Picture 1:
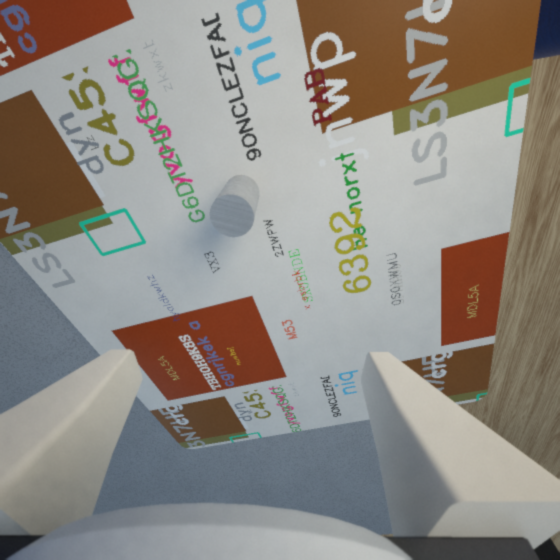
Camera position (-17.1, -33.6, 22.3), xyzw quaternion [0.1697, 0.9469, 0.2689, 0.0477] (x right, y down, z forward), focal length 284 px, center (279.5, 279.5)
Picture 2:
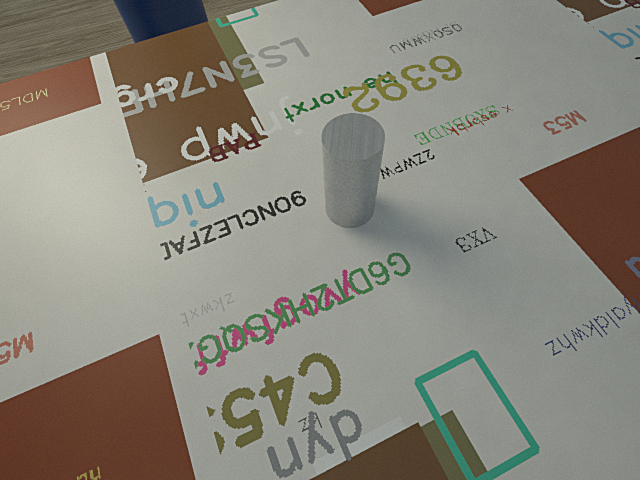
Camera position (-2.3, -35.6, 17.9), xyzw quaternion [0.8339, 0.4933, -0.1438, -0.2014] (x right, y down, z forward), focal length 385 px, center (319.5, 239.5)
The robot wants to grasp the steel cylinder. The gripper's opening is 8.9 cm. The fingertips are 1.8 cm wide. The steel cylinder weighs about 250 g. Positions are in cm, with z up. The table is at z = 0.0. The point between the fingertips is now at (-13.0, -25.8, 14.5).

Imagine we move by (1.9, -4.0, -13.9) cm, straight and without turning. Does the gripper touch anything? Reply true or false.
false
